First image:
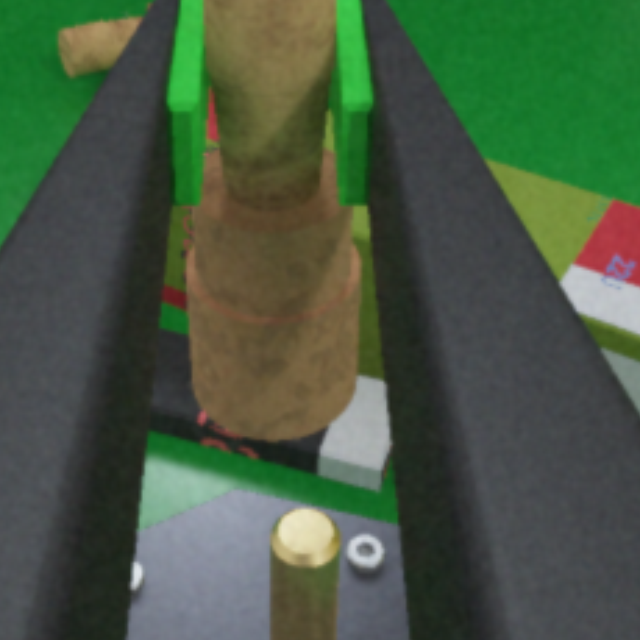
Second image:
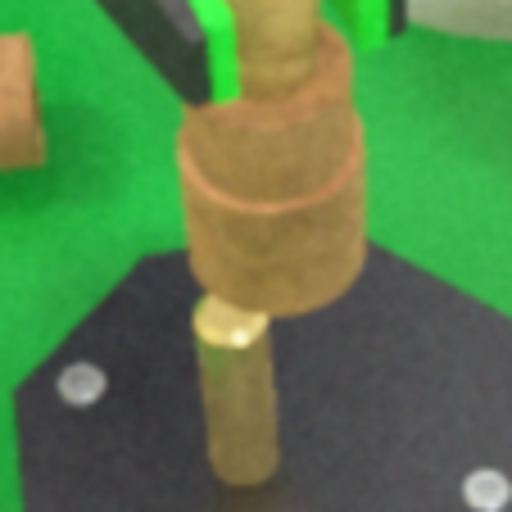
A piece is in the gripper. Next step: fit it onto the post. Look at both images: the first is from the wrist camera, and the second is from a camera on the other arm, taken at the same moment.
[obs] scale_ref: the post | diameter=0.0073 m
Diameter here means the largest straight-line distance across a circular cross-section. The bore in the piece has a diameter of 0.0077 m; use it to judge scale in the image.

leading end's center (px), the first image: (274,379)
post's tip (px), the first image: (305,531)
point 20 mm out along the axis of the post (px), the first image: (309,387)
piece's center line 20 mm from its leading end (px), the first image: (272,222)
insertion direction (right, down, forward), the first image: [-0.01, 0.86, 0.50]
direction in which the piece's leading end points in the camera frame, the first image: [0.01, 0.85, 0.52]
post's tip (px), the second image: (230,310)
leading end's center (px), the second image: (277,248)
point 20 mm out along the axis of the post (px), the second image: (217,183)
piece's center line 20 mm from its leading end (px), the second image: (268,103)
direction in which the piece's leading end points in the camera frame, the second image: [0.06, 0.61, 0.79]
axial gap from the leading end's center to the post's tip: 15.3 mm
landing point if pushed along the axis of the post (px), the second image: (284,343)
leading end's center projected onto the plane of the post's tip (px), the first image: (274,484)
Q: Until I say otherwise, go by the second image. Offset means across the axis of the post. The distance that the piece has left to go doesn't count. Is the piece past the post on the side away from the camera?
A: No
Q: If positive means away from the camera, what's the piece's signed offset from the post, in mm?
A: -4.6 mm
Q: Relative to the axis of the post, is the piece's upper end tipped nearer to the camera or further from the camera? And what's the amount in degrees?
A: 1° further
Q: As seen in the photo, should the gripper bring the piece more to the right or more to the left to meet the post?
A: It should bring it more to the left.
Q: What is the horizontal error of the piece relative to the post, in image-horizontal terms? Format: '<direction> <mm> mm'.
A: right 5.1 mm
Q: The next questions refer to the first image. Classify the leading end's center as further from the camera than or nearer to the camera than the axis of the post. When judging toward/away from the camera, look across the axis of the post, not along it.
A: further
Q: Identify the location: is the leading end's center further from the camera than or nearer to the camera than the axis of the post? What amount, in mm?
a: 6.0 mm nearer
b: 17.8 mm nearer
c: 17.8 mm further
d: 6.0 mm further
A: d
